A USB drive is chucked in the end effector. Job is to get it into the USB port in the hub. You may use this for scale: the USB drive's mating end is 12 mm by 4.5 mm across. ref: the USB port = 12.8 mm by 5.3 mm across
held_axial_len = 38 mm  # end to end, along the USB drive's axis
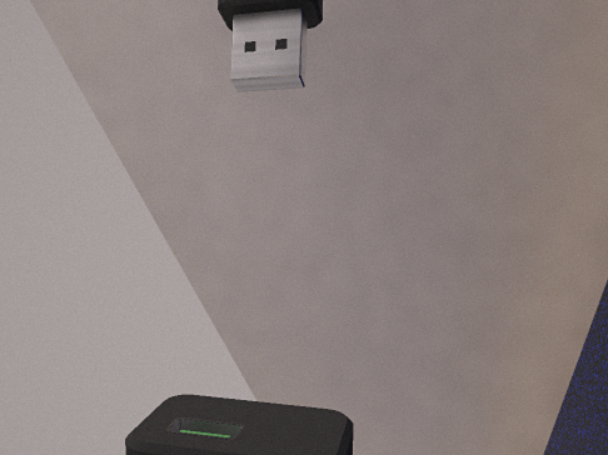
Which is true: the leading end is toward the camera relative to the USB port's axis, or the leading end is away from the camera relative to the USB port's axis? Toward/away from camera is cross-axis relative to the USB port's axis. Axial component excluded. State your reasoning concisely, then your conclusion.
Leading end at (267, 84), USB port at (205, 428)
Gap along the axis ≈ 60.4 mm
Pushed straight in, it lands at (266, 416)
Its miss has a component of 10.1 px away from the camera
Scale that way ≈ 2.34 px/mm
Offset = 10.1 / 2.34 = 4.3 mm
Answer: away

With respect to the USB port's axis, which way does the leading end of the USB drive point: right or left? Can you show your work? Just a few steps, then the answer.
Leading end at (267, 84)
10 mm back along its center line: (270, 28)
If it were straight, that would be at (268, 20)
The difference has a component of 3.2 px right
At about 6.0 px/mm, that's 3.2 / 6.0 = 0.5 mm
Its back end leans asin(0.5 / 10) = 3° that way, so its leading end points left
Answer: left

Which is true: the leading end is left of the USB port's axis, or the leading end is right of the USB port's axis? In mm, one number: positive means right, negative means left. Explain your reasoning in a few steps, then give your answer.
Leading end at (267, 84), USB port at (205, 428)
Gap along the axis ≈ 60.4 mm
Pushed straight in, it lands at (266, 416)
Its miss has a component of 60.4 px right
Scale that way ≈ 5.35 px/mm
Offset = 60.4 / 5.35 = 11.3 mm
Answer: 11.3

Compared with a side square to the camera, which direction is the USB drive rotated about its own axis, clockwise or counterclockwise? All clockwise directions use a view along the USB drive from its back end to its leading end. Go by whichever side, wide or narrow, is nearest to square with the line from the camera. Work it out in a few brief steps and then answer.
Across its leading end, its midline runs from (233, 86) to (302, 82)
Square to the camera, that would run from (231, 82) to (303, 86)
So it's rolled about 15° clockwise
Answer: clockwise

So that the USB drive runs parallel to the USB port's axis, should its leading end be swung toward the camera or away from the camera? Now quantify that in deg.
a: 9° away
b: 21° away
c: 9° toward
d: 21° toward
b
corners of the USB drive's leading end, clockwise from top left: (229, 80), (300, 75), (305, 88), (237, 93)
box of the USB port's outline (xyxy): [167, 418, 243, 438]
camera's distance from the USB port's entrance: 11.5 cm
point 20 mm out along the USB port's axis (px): (203, 323)
